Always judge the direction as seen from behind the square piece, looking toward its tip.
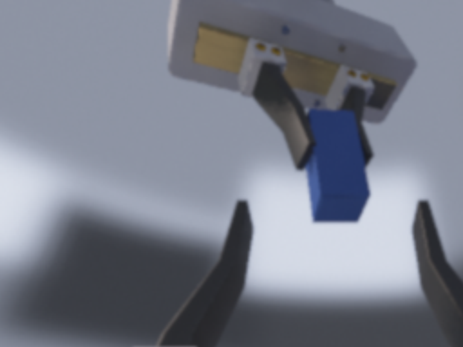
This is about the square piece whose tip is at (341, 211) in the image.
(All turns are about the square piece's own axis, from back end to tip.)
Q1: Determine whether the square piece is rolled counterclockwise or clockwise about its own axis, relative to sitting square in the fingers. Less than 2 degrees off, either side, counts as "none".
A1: clockwise

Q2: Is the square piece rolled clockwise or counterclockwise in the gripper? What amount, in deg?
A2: clockwise, 15 degrees
